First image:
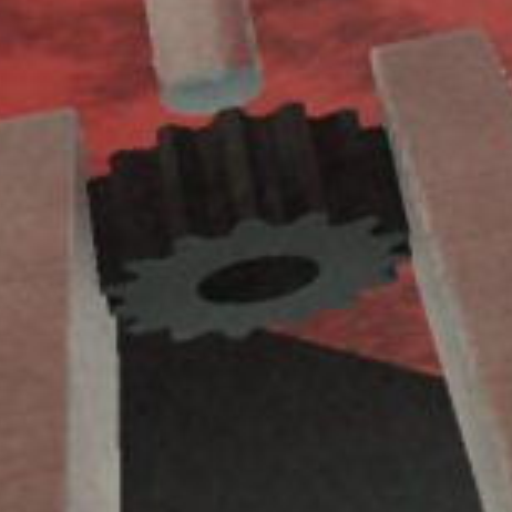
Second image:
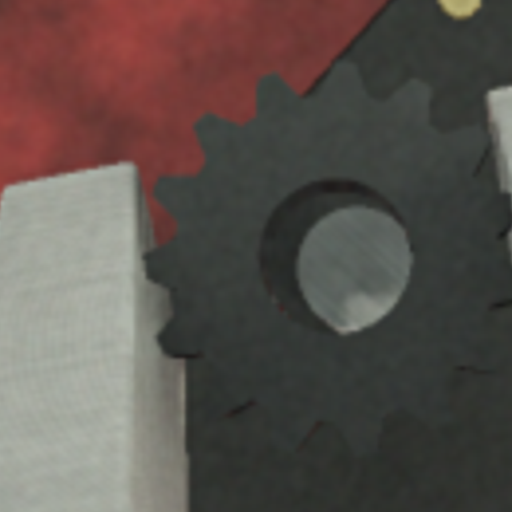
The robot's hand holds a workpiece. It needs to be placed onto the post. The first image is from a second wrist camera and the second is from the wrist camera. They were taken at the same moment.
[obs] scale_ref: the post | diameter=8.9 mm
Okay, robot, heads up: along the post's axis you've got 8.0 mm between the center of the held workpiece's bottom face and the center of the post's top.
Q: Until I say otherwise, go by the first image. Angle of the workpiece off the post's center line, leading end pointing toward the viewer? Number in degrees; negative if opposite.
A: 0
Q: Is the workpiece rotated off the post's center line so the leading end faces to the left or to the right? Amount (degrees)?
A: 0 degrees
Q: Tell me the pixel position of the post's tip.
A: (212, 90)
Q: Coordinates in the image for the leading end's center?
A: (239, 174)
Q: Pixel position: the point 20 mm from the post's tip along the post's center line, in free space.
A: (252, 317)
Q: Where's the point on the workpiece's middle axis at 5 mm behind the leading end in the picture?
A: (249, 231)
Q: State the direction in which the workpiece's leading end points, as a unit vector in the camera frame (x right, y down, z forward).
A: [-0.17, -0.82, 0.54]
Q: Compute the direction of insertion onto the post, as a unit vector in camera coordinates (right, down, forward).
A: [-0.17, -0.82, 0.54]
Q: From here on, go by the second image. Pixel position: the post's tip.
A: (357, 267)
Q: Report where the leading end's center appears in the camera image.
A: (340, 264)
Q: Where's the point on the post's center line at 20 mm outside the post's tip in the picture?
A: (348, 248)
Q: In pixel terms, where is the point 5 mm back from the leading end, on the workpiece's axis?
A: (337, 259)
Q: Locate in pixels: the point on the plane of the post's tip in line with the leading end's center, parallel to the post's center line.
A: (343, 271)
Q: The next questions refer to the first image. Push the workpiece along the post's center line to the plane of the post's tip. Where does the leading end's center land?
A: (224, 88)
